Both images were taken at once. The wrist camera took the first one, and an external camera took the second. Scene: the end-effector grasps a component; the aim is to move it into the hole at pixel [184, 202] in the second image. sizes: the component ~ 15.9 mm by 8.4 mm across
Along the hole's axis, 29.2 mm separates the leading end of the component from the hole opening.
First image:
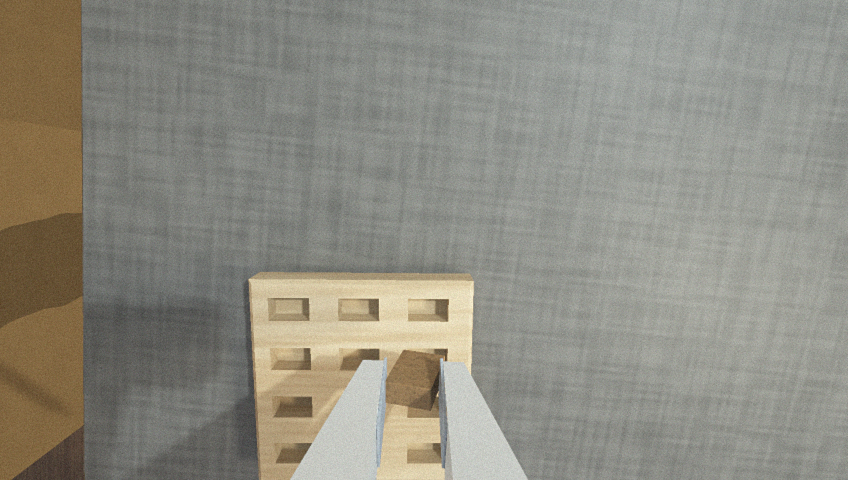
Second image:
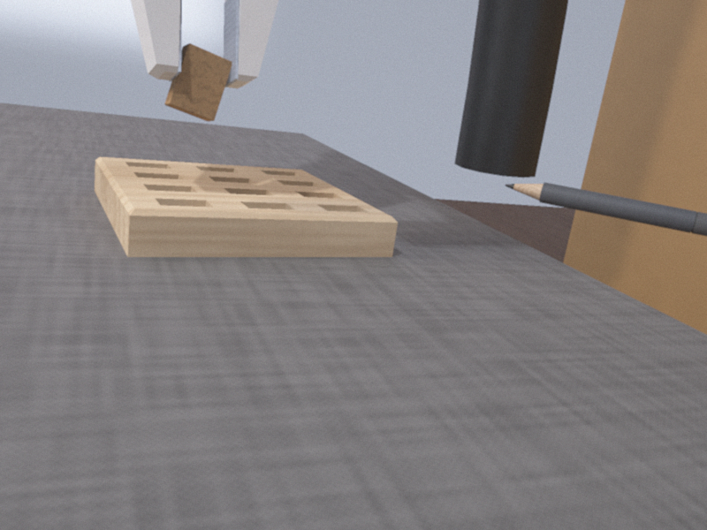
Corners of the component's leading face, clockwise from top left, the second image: (164, 105), (169, 104), (214, 121), (207, 121)
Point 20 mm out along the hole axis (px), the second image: (188, 144)
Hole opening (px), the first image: (428, 310)
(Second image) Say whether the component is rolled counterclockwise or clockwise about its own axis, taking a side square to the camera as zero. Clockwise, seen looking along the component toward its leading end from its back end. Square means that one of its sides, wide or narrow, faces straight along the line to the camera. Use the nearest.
Counterclockwise
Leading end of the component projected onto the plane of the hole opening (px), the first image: (423, 333)
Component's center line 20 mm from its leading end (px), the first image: (408, 393)
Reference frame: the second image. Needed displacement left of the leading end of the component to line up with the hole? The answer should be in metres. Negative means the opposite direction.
-0.0004
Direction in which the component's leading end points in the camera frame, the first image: [0.26, -0.28, 0.93]
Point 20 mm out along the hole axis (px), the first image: (429, 326)
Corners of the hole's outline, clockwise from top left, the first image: (407, 298), (448, 298), (448, 321), (407, 321)
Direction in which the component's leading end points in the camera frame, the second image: [-0.31, 0.95, 0.03]
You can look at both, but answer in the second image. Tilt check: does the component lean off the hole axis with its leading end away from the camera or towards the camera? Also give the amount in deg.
Towards, 11°
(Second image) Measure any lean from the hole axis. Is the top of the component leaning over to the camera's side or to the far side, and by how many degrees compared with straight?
To the far side, 11 degrees.
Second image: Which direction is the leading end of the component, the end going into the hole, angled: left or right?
left
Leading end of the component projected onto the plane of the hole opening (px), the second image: (183, 195)
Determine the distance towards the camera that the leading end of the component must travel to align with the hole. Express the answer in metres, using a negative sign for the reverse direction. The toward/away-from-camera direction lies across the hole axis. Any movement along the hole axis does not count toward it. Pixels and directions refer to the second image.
0.0109
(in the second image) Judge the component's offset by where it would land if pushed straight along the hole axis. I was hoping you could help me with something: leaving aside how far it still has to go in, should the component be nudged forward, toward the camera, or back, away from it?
forward
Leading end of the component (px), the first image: (424, 361)
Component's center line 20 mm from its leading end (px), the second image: (206, 57)
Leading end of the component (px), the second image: (189, 113)
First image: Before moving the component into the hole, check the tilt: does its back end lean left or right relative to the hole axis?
Left
